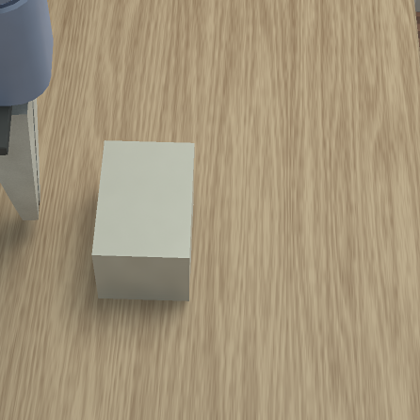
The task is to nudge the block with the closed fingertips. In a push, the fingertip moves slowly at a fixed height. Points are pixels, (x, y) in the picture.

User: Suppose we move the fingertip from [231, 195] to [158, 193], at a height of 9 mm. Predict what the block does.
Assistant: It slides, and turns counterclockwise by about 25° (seen from above).
